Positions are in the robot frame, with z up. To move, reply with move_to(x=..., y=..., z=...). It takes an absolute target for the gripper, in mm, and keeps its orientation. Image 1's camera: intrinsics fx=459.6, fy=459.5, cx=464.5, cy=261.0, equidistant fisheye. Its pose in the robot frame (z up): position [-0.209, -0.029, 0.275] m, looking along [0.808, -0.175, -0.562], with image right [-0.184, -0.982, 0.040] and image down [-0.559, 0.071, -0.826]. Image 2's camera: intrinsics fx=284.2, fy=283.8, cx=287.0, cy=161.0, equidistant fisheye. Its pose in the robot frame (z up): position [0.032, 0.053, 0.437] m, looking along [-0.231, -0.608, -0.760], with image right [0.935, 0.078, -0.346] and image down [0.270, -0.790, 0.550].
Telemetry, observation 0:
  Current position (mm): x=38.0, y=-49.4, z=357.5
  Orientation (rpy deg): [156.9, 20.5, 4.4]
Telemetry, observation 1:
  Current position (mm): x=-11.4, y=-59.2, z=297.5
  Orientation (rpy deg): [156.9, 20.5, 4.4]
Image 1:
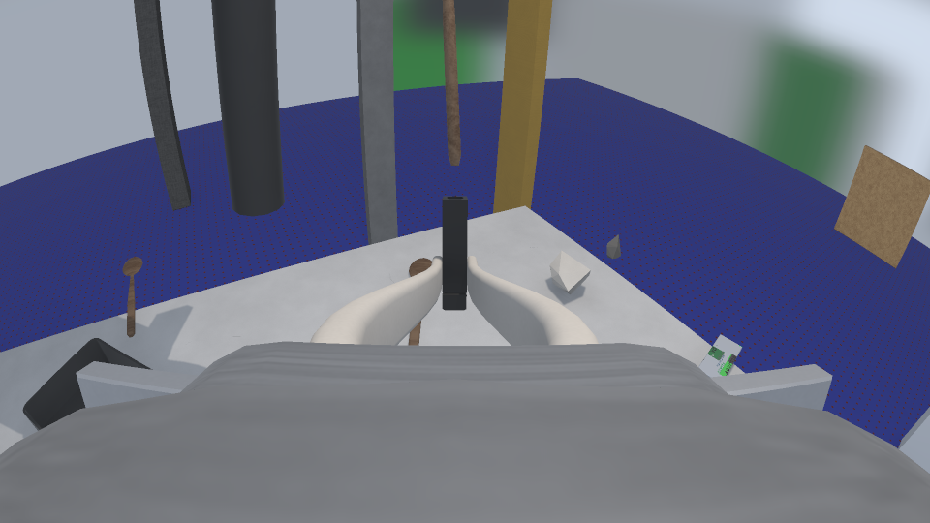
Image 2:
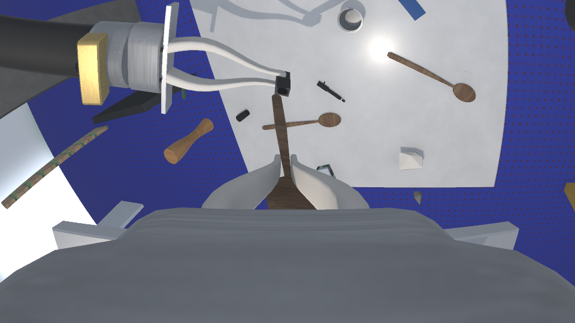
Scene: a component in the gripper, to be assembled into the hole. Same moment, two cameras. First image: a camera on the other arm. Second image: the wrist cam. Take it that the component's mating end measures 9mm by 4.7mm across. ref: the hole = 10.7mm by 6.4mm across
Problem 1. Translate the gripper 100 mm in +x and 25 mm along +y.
move_to(x=88.6, y=-34.2, z=297.5)

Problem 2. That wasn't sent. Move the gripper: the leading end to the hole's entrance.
move_to(x=-10.5, y=-59.8, z=283.7)
